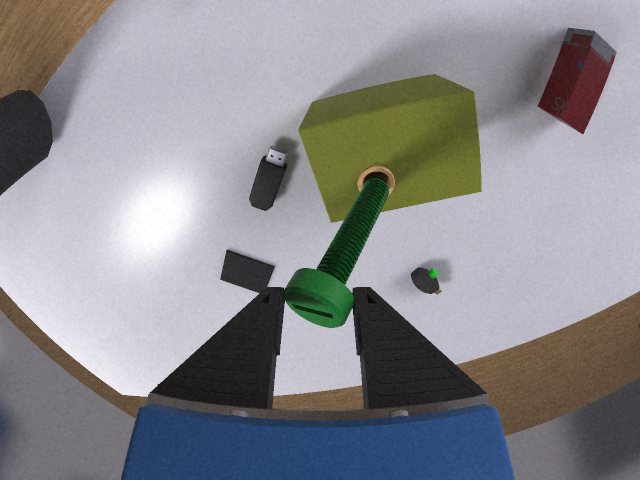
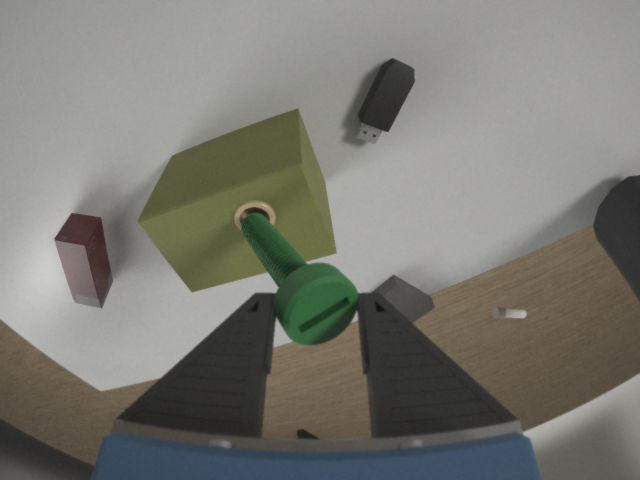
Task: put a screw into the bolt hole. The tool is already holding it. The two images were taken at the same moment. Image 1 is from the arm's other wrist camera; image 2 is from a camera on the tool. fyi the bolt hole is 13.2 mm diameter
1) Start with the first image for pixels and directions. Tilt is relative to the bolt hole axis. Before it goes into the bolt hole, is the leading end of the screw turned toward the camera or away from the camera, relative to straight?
toward
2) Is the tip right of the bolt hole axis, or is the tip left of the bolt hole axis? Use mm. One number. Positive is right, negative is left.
0
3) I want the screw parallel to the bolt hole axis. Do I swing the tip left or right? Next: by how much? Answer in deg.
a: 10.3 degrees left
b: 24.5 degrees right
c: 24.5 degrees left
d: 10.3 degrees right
c
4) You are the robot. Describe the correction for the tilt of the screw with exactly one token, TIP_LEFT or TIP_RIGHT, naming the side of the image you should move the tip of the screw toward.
TIP_LEFT
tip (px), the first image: (377, 188)
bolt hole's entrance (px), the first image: (376, 184)
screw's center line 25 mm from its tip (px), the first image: (357, 225)
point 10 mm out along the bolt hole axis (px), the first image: (378, 194)
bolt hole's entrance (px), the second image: (254, 219)
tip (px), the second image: (254, 225)
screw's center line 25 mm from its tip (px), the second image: (273, 251)
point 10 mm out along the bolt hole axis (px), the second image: (253, 234)
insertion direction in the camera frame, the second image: [-0.07, -0.64, 0.77]
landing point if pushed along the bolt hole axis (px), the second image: (254, 219)
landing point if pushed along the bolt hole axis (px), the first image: (376, 184)
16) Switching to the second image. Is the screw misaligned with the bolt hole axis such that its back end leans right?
yes
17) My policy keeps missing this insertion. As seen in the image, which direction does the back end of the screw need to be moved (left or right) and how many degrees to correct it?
Left, 18.5 degrees
